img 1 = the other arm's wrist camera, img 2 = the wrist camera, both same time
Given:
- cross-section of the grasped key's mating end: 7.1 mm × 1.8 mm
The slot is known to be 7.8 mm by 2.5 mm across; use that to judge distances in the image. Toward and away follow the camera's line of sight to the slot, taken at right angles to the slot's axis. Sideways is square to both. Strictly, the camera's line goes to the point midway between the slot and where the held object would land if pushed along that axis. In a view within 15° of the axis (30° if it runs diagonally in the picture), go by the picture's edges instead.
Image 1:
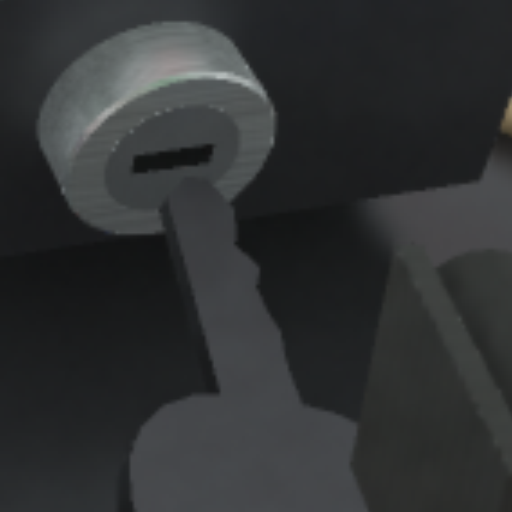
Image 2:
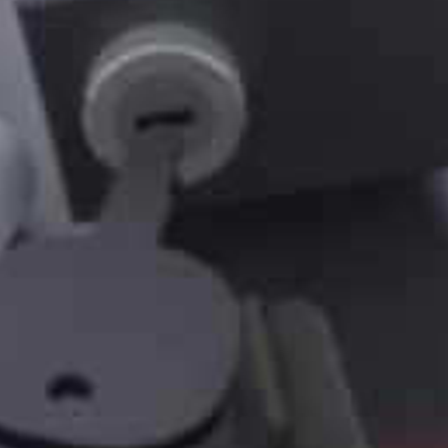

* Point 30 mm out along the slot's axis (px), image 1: (324, 429)
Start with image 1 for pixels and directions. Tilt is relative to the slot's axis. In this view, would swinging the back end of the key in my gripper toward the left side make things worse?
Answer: Yes
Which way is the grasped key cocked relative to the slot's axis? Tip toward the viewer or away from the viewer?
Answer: Away
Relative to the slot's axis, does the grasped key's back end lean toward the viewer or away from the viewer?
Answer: Toward
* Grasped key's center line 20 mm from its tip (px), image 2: (132, 226)
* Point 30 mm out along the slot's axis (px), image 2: (168, 263)
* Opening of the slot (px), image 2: (164, 120)
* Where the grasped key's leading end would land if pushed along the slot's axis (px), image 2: (166, 116)
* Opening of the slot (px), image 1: (172, 158)
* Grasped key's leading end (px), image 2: (166, 131)
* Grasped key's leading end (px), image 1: (193, 184)
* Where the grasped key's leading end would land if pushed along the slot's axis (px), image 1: (176, 154)
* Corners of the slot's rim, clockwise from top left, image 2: (132, 116), (193, 106), (196, 123), (136, 133)
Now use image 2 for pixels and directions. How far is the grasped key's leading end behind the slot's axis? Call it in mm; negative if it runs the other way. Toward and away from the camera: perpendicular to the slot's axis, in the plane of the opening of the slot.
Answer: -0.6
